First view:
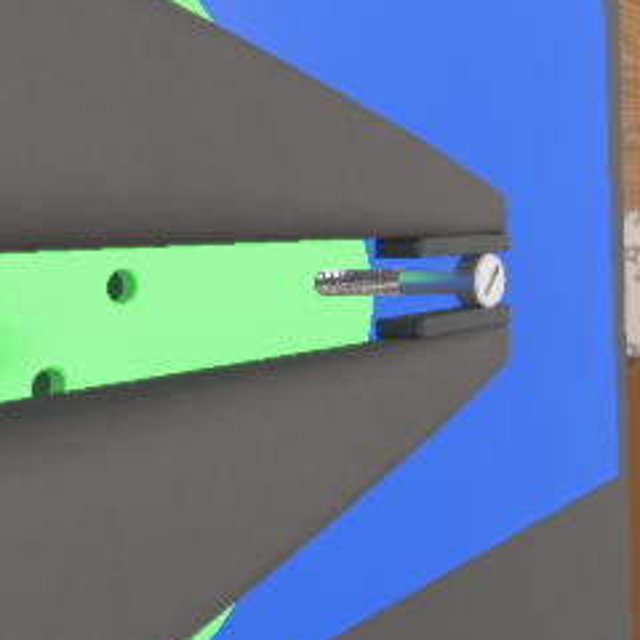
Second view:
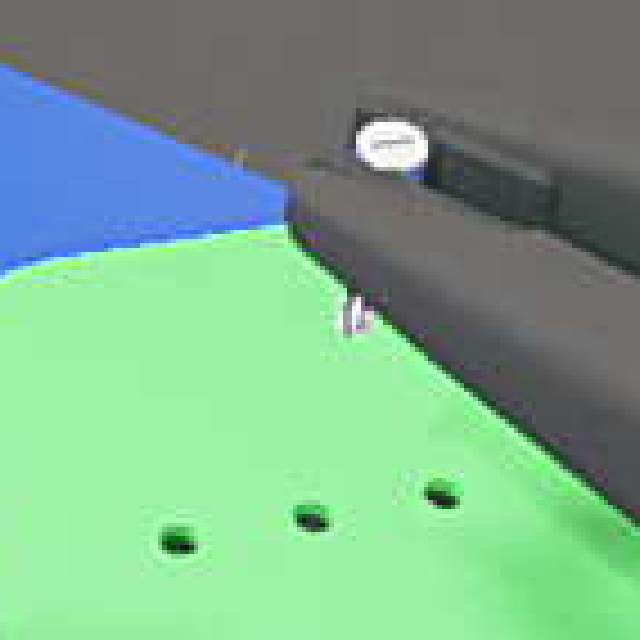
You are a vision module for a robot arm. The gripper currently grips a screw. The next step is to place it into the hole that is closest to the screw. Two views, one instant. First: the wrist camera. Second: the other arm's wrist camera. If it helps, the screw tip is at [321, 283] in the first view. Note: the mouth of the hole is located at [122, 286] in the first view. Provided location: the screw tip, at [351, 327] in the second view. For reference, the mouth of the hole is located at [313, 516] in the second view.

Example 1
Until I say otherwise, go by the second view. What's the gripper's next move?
It's lined up and straight, so push it straight in.
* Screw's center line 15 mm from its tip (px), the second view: [380, 198]
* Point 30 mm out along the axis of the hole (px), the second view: [362, 299]
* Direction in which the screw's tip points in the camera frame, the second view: [-0.03, 0.61, 0.79]
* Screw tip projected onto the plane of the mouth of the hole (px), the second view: [310, 514]
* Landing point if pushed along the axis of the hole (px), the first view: [125, 286]
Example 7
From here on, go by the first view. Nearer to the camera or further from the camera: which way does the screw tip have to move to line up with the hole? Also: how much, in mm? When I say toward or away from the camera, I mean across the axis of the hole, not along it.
0 mm
